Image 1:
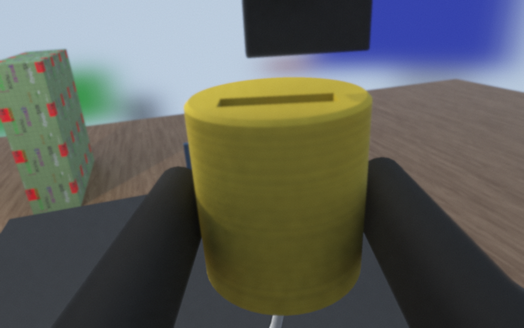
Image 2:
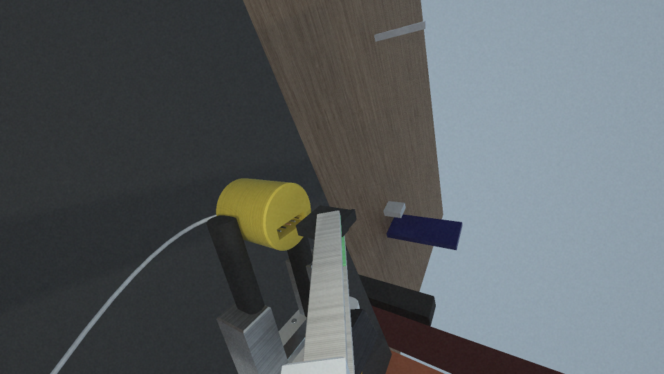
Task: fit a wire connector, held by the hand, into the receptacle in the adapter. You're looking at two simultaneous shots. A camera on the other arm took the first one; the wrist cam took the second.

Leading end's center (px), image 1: (305, 52)
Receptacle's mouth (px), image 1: (277, 99)
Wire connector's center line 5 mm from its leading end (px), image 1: (305, 26)
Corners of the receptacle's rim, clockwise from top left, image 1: (220, 98), (333, 92), (339, 101), (216, 107)
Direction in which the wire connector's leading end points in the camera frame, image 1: [0.05, 0.91, 0.40]
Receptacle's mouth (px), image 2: (292, 224)
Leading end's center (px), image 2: (309, 219)
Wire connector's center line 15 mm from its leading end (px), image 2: (329, 223)
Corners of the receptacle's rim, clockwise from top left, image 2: (276, 229), (303, 211), (305, 221), (279, 240)
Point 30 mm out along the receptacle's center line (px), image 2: (333, 233)
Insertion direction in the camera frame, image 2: [-0.83, -0.08, 0.56]
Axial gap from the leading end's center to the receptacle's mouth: 9 mm
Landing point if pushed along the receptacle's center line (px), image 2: (298, 217)
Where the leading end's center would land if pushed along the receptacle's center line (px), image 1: (305, 96)
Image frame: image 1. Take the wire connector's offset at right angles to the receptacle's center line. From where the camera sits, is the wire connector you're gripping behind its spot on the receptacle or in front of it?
Behind
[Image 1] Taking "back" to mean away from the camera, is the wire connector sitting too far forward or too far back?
too far back
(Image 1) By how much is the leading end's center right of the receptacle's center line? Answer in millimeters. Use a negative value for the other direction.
+6
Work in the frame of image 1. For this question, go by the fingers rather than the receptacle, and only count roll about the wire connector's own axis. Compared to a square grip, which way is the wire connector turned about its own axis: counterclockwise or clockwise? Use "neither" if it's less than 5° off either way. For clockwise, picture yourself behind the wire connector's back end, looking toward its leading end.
neither
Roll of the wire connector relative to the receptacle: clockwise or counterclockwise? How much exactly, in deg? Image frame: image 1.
4° counterclockwise
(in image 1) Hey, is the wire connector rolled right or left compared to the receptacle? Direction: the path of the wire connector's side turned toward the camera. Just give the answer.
Right
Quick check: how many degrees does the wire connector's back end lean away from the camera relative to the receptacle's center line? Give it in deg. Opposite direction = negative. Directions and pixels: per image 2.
0
